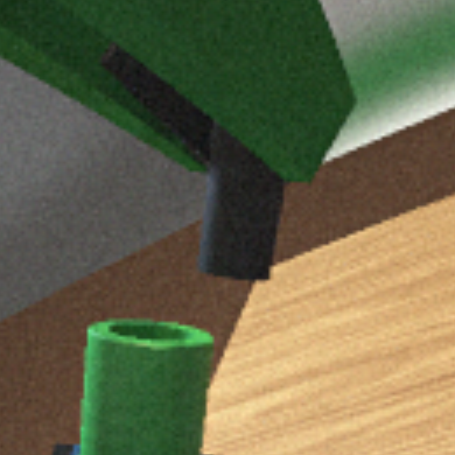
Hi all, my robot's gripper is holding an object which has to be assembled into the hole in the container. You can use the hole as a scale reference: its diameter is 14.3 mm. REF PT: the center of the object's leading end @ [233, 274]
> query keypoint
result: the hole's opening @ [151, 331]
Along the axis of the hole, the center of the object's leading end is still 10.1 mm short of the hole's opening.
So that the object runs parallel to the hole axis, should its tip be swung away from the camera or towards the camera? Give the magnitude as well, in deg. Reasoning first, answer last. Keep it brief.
If it were straight, the object would be seen about 84° from end-on
It's seen about 83° from end-on
Its tail end leans 84 - 83 = 1° towards the camera, so its tip points away from the camera
=> 1° towards
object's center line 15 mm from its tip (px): [245, 188]
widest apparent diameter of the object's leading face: 74 px
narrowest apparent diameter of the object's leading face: 9 px
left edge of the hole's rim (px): [108, 327]
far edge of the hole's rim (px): [154, 324]
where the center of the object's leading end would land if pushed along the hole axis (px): [227, 330]
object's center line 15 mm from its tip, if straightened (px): [243, 188]
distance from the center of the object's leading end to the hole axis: 15.2 mm
